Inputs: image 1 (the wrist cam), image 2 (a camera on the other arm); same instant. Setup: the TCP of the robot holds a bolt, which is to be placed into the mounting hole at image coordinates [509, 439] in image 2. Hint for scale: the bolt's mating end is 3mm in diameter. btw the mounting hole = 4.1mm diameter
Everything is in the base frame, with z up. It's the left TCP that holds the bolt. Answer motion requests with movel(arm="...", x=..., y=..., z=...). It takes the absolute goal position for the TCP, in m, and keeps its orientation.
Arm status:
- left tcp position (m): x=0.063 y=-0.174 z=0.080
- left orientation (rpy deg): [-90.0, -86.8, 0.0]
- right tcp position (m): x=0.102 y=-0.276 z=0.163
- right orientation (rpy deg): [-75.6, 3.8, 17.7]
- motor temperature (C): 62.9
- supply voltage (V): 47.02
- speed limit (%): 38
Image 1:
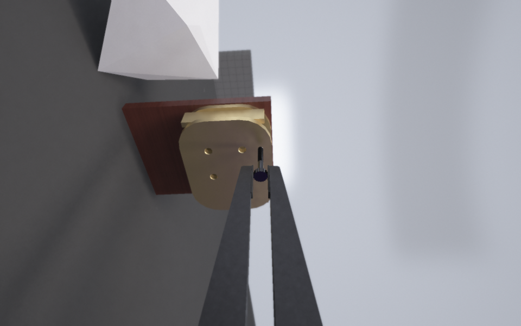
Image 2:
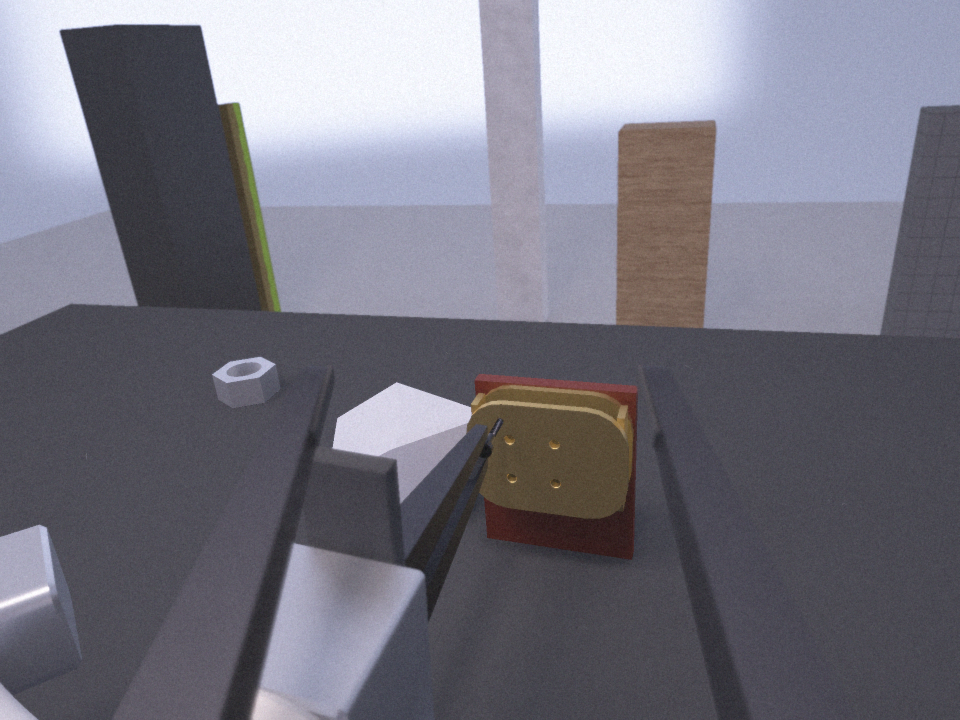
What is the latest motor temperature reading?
62.9 C
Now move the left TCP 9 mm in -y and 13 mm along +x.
movel(arm="left", x=0.076, y=-0.183, z=0.080)
